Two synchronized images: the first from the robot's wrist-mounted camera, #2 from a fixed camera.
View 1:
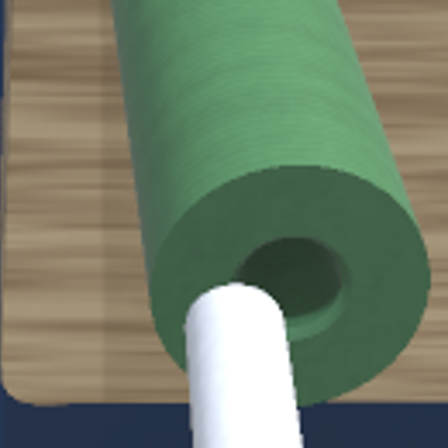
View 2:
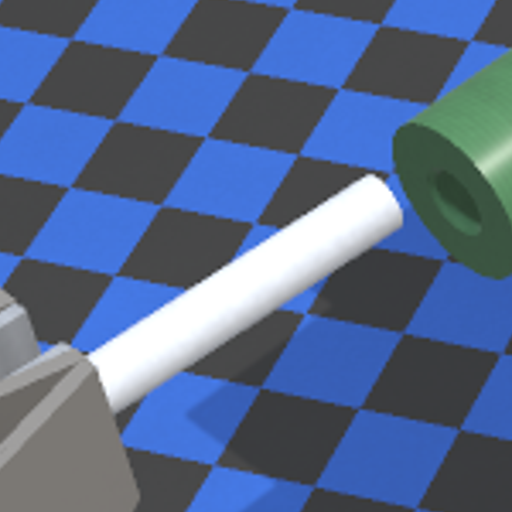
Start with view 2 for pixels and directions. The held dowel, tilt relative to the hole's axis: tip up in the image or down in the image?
Down
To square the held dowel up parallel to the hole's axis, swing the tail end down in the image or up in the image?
Down
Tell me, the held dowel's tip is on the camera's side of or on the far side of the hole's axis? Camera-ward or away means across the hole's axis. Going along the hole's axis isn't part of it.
Far side
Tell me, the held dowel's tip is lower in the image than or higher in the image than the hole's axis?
Higher
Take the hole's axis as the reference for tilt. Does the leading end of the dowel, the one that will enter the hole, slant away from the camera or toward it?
toward
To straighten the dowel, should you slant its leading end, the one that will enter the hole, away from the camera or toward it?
away
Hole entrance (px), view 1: [290, 288]
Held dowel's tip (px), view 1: [234, 327]
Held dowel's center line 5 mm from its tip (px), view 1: [242, 400]
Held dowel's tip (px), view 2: [383, 201]
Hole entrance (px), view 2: [454, 202]
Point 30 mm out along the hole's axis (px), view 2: [159, 415]
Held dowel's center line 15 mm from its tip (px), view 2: [230, 301]
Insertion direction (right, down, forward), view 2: [0.68, -0.56, 0.47]
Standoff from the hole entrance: 4 mm
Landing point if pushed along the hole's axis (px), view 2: [422, 173]
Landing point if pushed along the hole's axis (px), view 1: [223, 272]
